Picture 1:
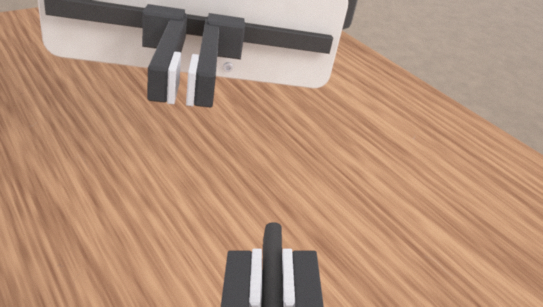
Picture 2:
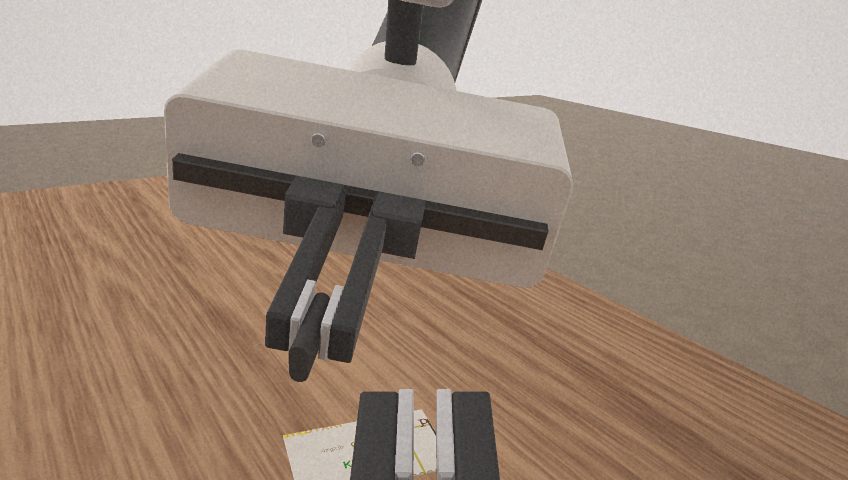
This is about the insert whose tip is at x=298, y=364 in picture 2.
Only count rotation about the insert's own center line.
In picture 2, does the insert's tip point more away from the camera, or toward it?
Toward

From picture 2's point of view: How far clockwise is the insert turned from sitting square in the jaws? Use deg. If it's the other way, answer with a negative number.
-8
